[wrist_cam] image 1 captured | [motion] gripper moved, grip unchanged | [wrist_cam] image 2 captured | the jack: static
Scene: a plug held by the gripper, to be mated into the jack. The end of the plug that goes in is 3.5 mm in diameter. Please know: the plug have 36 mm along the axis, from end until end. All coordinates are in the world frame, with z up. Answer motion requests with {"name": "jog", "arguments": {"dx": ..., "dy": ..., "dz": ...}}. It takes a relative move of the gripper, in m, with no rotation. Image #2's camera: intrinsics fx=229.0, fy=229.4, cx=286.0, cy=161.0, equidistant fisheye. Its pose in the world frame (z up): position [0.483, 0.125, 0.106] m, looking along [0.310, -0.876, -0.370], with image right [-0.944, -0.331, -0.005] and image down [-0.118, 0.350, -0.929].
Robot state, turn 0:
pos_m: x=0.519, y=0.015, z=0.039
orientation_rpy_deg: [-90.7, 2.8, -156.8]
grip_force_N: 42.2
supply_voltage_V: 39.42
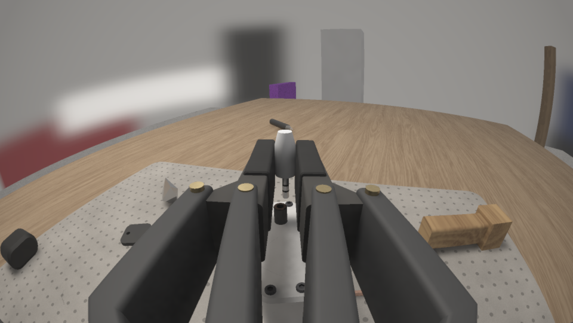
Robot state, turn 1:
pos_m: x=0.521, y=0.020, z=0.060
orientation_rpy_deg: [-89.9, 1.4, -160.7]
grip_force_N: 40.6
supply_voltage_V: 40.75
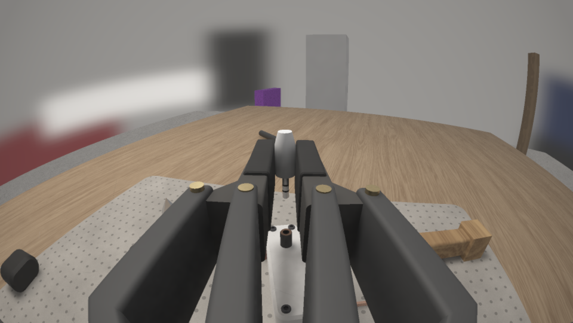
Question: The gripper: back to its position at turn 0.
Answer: {"name": "jog", "arguments": {"dx": -0.002, "dy": -0.005, "dz": -0.021}}

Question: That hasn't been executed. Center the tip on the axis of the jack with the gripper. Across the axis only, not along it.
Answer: {"name": "jog", "arguments": {"dx": 0.000, "dy": 0.000, "dz": 0.000}}
